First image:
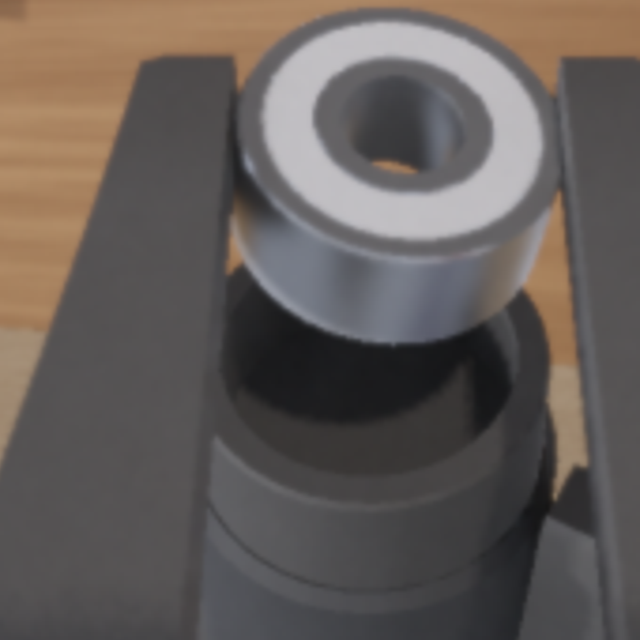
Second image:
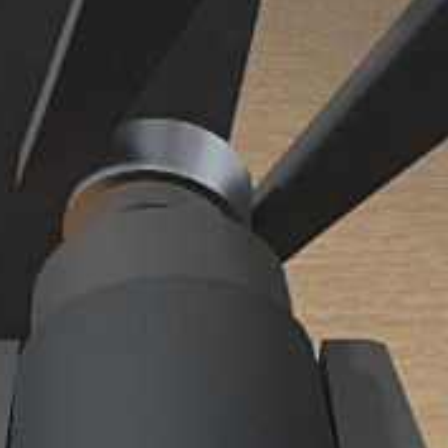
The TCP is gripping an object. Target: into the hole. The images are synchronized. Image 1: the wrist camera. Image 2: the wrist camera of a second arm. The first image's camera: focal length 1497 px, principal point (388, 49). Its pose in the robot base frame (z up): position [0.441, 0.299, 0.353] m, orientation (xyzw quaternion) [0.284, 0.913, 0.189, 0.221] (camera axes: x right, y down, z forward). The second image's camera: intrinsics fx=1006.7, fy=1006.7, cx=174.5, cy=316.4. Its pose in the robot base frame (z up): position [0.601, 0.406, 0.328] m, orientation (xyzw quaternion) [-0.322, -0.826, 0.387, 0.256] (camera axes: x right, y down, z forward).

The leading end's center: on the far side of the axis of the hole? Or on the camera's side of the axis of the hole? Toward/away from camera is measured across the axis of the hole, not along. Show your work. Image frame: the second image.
The second image: leading end at (155, 242), hole at (161, 303)
The first image: leading end at (385, 208), hole at (369, 349)
Let g be the gap along the axis, d the offset away from the second image's camera, and s the offset to the right in the second image
s ≈ -0.1 mm
In the second image it looks 8.2 mm out along the axis: 0.71 g - 0.7 d = 8.2
In the first image it looks 11.1 mm out along the axis: 0.63 g + 0.66 d - 0.41 s = 11.1
Solving: g = 14.5 mm, d = 3.0 mm
=> far side
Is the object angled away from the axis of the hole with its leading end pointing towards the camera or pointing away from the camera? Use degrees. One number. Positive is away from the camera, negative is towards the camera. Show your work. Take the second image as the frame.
Leading end at (155, 242)
10 mm back along its center line: (164, 193)
If it were straight, that would be at (152, 195)
The difference has a component of 2.0 px towards the camera
At about 5.54 px/mm, that's 2.0 / 5.54 = 0.4 mm
Its tail end leans asin(0.4 / 10) = 2° that way, so its leading end points away from the camera
=> 2
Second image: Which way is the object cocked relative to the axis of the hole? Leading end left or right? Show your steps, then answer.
Leading end at (155, 242)
10 mm back along its center line: (164, 193)
If it were straight, that would be at (152, 195)
The difference has a component of 12.1 px right
At about 7.08 px/mm, that's 12.1 / 7.08 = 1.7 mm
Its tail end leans asin(1.7 / 10) = 10° that way, so its leading end points left
=> left
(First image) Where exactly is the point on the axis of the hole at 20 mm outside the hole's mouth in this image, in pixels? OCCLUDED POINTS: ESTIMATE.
(367, 183)
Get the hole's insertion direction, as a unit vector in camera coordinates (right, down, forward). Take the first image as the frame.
[0.00, 0.77, 0.64]
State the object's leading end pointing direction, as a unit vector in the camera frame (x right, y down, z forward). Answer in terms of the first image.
[-0.13, 0.68, 0.72]
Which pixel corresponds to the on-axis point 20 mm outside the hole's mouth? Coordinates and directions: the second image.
(153, 199)
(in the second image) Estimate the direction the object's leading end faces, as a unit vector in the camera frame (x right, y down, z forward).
[-0.11, 0.74, -0.66]
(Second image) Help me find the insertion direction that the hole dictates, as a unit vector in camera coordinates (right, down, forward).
[0.06, 0.72, -0.69]
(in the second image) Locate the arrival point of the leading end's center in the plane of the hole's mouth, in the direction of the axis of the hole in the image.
(161, 319)
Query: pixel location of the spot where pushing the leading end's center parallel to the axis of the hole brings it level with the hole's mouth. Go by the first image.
(385, 325)
